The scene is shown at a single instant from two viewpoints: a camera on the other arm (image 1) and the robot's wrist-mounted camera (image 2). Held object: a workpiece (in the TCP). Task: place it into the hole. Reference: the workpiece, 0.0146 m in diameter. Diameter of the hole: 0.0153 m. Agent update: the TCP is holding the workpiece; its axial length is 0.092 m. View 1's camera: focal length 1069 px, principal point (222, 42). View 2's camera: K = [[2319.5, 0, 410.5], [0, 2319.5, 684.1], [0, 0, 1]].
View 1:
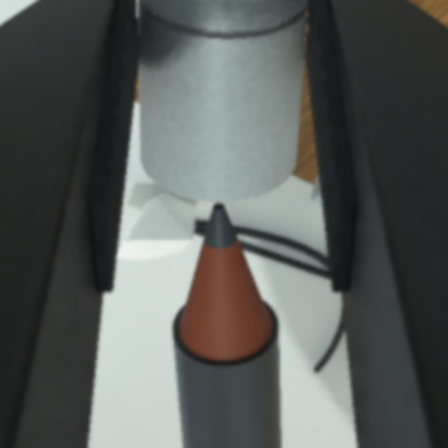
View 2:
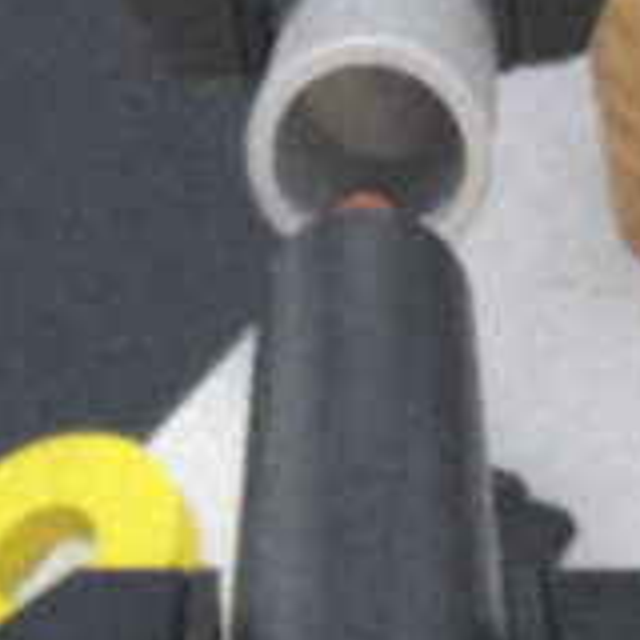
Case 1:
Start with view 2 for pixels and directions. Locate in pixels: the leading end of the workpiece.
(365, 196)

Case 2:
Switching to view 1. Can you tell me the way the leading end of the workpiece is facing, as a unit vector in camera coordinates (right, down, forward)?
[-0.04, -0.87, -0.49]

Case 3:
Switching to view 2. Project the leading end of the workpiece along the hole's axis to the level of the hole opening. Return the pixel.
(373, 160)

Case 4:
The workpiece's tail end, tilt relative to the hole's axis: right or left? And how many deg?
right, 4°

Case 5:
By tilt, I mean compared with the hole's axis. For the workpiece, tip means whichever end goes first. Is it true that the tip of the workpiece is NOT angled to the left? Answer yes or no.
no

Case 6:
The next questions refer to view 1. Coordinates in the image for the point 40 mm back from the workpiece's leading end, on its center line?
(231, 424)

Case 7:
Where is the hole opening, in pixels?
(217, 156)

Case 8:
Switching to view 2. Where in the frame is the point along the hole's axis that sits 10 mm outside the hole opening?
(359, 208)

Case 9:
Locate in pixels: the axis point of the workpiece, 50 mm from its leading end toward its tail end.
(365, 523)

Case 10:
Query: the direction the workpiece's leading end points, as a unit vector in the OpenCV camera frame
[-0.02, -0.55, 0.84]

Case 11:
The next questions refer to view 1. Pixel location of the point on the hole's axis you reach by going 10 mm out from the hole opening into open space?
(215, 221)

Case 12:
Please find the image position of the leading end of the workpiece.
(218, 206)

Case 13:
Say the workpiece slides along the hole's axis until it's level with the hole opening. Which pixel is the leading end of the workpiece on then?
(220, 156)

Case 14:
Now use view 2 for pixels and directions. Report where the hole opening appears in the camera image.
(369, 159)
